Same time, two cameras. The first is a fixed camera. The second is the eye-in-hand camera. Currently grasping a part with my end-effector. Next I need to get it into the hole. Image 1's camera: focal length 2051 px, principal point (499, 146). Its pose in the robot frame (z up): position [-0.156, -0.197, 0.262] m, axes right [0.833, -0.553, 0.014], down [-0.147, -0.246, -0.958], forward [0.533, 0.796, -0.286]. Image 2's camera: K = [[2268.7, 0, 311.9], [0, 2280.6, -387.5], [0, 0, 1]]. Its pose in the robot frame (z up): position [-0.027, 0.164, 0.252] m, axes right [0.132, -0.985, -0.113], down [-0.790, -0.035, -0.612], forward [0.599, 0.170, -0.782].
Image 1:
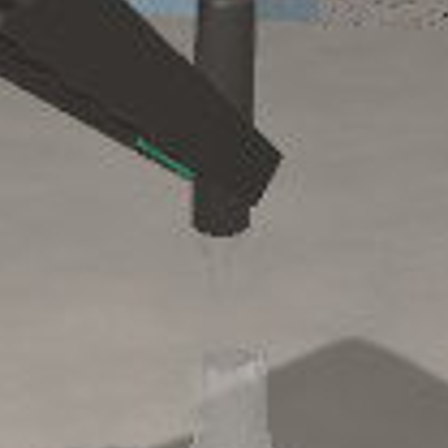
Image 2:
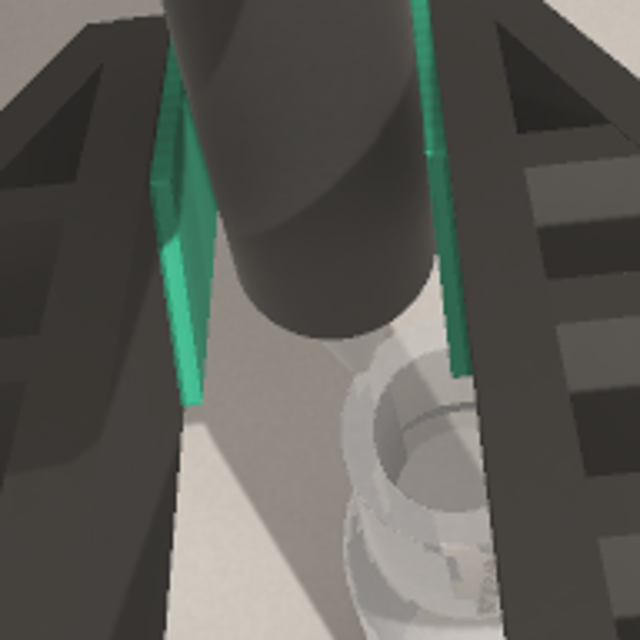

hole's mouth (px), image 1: (229, 357)
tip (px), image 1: (218, 303)
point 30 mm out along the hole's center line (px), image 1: (225, 226)
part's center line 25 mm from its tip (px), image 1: (221, 194)
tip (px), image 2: (358, 359)
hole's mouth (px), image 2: (454, 428)
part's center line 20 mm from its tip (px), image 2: (332, 227)
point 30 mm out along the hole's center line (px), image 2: (422, 262)
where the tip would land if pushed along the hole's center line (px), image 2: (372, 412)
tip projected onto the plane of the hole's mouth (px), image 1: (219, 348)
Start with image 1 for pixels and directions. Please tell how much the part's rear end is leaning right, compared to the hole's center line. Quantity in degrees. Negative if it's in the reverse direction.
+3
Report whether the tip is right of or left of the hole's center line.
left
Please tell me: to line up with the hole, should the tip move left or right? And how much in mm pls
2.0 mm right
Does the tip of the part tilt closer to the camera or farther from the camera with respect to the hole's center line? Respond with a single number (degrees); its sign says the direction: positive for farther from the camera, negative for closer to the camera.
-1
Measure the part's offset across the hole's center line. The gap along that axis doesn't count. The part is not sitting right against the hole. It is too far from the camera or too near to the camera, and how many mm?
Too far from the camera, by 5.6 mm.
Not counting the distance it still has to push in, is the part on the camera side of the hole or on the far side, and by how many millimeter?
On the far side, 5.6 mm.
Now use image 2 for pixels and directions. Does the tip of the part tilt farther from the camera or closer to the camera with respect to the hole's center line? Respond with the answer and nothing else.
closer
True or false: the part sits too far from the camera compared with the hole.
True
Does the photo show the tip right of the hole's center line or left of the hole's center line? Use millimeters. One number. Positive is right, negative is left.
-5.4
